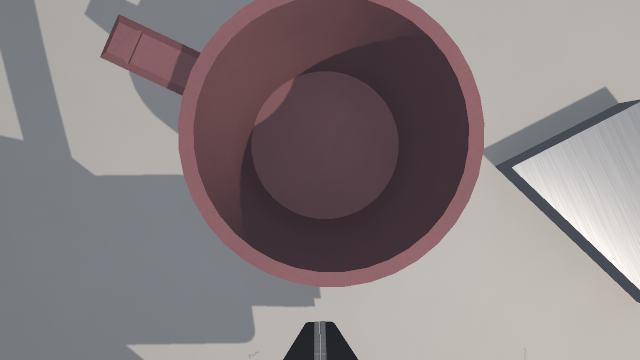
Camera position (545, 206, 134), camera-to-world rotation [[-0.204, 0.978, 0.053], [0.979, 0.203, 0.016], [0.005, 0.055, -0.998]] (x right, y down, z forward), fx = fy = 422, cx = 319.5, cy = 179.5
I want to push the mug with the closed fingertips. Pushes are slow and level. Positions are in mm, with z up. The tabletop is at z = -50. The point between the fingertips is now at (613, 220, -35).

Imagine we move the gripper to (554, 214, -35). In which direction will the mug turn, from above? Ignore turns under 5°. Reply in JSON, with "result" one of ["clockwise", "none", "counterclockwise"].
{"result": "counterclockwise"}
